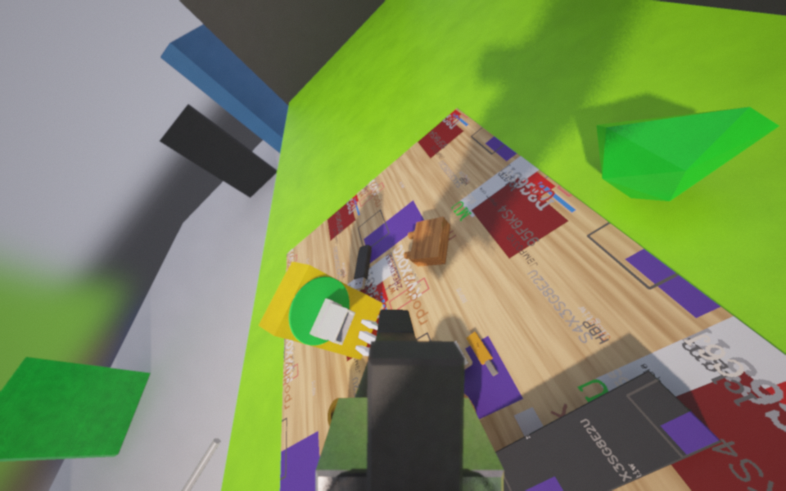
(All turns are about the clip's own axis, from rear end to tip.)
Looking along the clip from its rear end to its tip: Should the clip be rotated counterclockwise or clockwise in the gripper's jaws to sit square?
Counterclockwise
